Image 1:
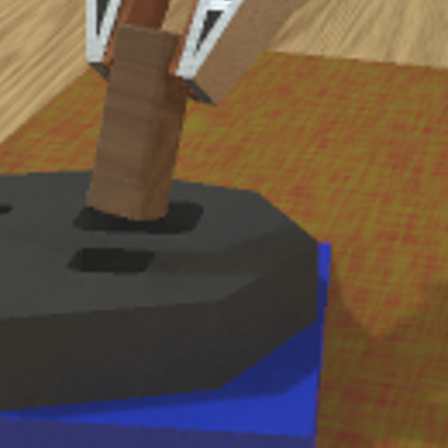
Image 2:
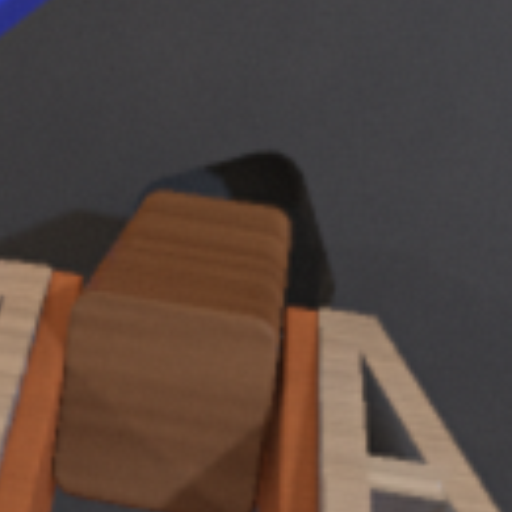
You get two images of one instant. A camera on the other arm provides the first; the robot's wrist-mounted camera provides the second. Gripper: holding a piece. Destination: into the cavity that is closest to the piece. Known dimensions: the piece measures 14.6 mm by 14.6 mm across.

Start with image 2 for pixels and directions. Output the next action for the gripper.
Tilt the piece's tail end 7° right and 9° toward the top of the picture, pivoting on its leading end. Twist it 23° counterclockwise, as seen from its tail end. Shift the piece 3.2 mm right. Then push it straight in.
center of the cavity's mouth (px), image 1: (111,260)
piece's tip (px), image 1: (126,212)
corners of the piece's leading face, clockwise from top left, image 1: (82,206), (117,203), (168,218), (135,222)
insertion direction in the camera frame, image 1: [-0.01, 0.96, 0.29]
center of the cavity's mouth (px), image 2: (233,251)
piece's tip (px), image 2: (209,271)
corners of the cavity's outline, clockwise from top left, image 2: (124,188), (293,141), (344,314), (172,362)
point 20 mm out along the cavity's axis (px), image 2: (248,262)
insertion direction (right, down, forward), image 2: [0.02, 0.14, 0.99]
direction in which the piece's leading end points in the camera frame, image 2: [0.15, -0.01, 0.99]
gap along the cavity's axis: 11.7 mm
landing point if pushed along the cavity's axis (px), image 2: (203,264)
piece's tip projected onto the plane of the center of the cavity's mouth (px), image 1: (126,260)

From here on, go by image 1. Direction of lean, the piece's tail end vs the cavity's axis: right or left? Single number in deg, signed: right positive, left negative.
+11

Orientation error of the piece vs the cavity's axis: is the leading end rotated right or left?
left
